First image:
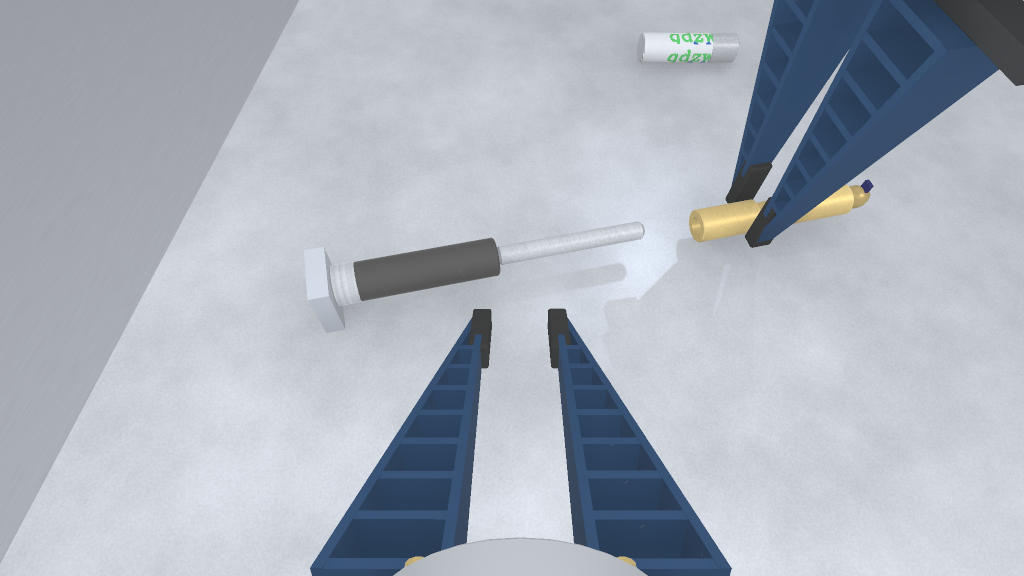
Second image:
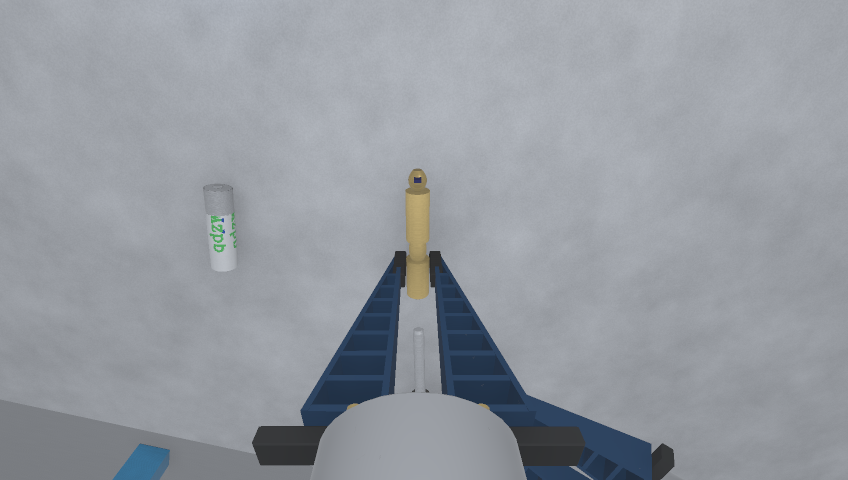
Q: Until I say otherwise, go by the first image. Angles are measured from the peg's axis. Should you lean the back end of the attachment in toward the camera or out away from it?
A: away
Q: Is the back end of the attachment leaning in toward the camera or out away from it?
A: toward
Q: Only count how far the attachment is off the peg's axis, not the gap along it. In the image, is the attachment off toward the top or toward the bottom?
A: Bottom
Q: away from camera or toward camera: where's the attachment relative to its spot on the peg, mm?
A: away from camera, 3.6 mm
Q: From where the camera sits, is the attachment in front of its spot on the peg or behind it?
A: behind
